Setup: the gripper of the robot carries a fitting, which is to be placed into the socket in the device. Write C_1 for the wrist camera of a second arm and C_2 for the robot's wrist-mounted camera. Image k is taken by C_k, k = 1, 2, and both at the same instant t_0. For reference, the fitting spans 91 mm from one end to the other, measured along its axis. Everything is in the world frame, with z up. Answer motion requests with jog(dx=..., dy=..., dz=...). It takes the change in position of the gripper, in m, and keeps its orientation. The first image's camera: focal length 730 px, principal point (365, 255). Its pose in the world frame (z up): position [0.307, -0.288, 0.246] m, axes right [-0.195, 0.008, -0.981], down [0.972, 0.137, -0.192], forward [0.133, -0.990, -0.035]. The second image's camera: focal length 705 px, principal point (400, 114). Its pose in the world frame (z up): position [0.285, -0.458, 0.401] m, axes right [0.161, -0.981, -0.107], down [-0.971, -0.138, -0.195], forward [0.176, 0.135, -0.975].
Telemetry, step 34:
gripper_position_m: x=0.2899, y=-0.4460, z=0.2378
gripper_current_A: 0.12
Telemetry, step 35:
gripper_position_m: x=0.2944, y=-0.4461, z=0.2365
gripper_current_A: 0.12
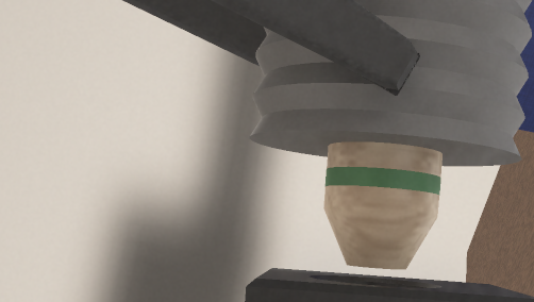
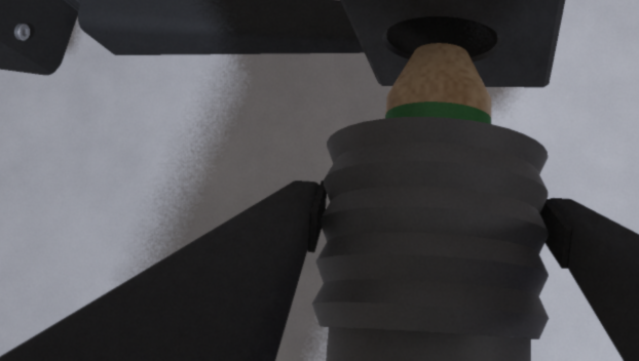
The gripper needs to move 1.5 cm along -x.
jog(dx=-0.0150, dy=0.0000, dz=0.0000)

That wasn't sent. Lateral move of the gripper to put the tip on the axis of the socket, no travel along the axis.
jog(dx=0.0000, dy=0.0000, dz=0.0000)

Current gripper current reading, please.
0.12 A
